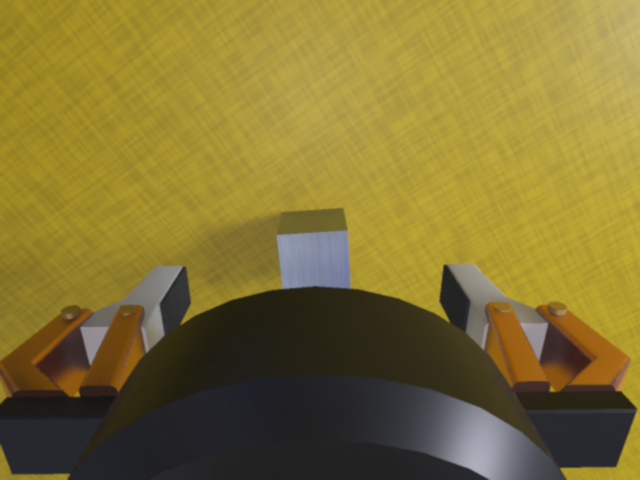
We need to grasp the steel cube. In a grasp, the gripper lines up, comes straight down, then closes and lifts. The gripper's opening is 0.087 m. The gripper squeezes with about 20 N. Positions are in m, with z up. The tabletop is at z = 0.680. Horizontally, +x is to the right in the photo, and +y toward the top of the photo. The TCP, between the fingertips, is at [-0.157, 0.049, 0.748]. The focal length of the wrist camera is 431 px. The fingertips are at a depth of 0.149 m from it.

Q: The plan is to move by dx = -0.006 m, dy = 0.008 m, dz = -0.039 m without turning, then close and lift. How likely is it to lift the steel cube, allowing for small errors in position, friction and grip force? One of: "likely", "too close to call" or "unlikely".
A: too close to call

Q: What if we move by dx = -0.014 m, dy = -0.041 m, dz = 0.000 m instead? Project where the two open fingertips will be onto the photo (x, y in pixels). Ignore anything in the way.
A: [165, 381] and [393, 378]

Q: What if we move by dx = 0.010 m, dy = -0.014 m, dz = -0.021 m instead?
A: [232, 289] and [447, 288]
